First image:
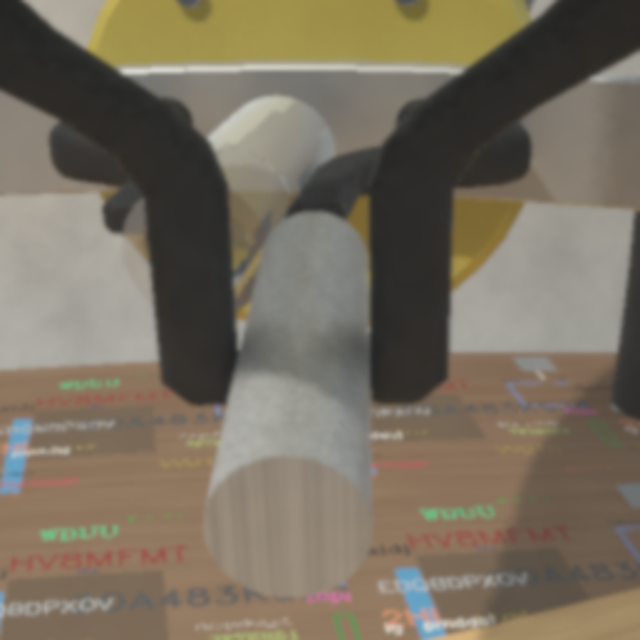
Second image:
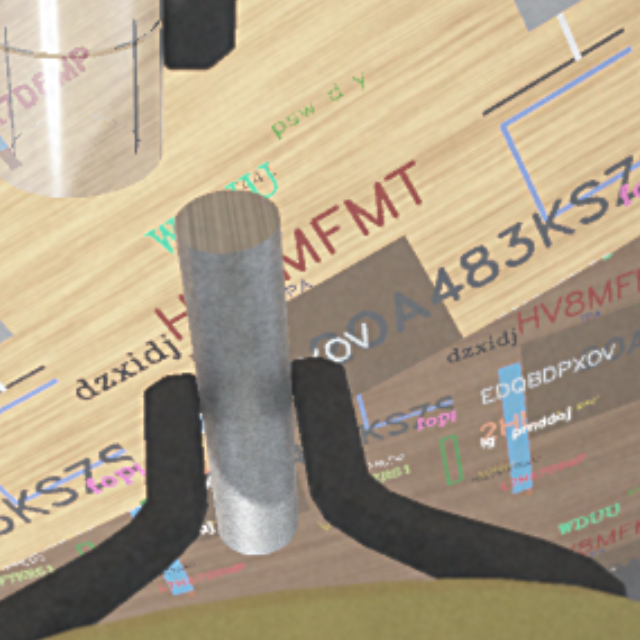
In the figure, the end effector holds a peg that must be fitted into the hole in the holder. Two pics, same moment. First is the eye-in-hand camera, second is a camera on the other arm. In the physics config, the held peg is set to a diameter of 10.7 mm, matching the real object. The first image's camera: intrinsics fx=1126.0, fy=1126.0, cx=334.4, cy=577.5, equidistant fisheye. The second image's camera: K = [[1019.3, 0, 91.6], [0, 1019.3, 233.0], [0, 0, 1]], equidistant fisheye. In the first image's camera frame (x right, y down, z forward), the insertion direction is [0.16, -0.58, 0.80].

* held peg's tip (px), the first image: (314,261)
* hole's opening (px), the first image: (194,250)
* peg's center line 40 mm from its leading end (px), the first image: (294,456)
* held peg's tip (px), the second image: (226,220)
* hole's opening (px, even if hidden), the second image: (75,149)
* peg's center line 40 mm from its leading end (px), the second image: (253,477)
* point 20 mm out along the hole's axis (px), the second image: (83,307)
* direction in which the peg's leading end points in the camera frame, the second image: [-0.17, -0.80, -0.58]
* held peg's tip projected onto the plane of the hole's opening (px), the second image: (230,156)
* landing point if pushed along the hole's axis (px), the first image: (326,238)

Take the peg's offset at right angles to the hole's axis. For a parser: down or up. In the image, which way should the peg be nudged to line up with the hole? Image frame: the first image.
down

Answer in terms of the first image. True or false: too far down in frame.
False
